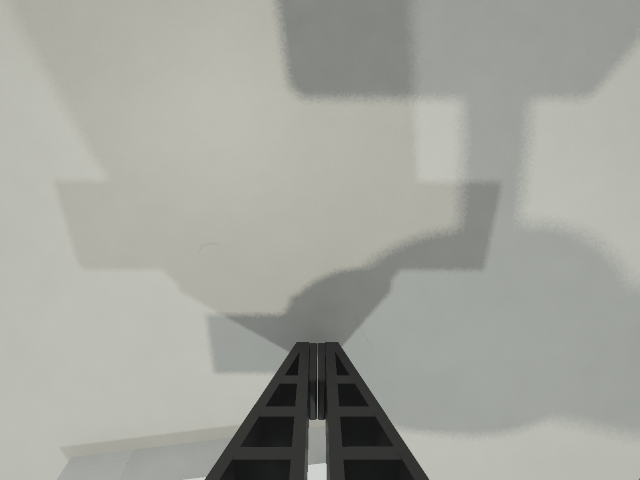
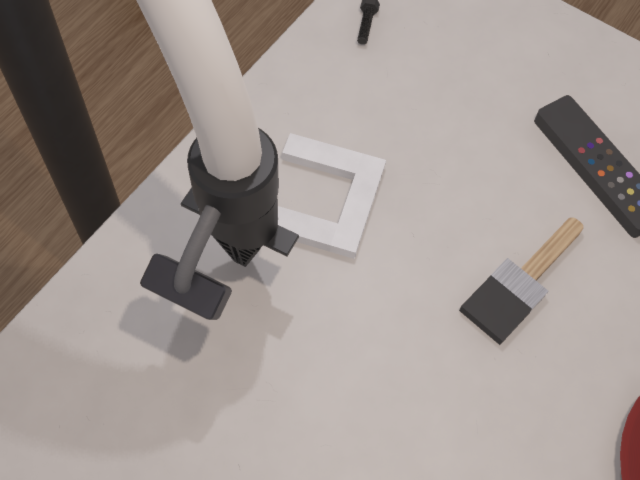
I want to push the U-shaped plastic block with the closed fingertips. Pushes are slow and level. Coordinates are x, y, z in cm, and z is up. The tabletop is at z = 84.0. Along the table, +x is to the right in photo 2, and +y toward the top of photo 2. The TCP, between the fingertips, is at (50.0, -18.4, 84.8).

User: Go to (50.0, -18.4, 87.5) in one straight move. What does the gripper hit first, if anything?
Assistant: Nothing
